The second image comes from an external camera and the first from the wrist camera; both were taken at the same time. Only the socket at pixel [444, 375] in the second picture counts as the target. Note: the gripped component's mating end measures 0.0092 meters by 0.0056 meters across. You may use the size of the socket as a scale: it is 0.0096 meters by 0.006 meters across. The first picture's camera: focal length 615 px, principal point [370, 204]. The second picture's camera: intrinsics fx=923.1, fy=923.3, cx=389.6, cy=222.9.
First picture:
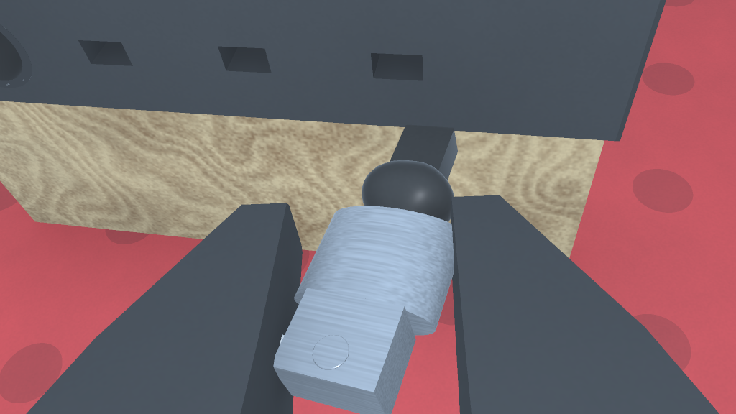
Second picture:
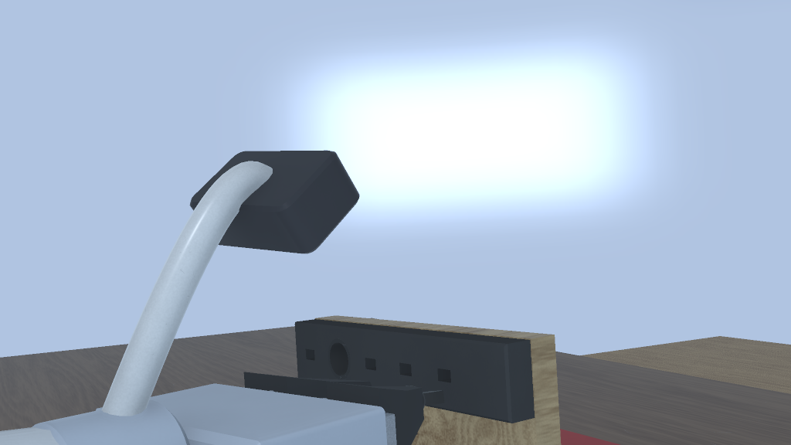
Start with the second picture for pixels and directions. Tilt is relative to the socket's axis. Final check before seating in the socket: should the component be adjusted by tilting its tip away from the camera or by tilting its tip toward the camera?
It should be adjusted by tilting its tip 9° away from the camera.
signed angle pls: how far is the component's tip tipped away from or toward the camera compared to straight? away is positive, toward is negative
-9°
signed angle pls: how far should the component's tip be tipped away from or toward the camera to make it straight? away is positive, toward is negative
+9°
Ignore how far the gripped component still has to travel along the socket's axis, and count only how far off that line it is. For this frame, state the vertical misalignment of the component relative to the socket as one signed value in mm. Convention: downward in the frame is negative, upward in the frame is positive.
-9.1 mm
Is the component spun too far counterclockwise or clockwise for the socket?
Counterclockwise
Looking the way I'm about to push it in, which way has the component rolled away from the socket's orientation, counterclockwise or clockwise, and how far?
Counterclockwise, 8°.
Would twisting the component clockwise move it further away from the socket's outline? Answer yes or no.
No
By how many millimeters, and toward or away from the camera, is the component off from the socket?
5.8 mm toward the camera.
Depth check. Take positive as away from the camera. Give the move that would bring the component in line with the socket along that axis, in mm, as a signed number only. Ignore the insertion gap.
+5.8
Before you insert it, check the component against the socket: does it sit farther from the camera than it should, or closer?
Closer
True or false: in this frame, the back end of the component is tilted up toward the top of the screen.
True
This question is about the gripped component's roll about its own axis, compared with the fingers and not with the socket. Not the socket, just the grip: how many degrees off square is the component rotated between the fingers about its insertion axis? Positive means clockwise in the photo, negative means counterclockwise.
-8°
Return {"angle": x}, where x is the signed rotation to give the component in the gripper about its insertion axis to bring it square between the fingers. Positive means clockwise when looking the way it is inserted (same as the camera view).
{"angle": 8}
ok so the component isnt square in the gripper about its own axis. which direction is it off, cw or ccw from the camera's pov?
ccw
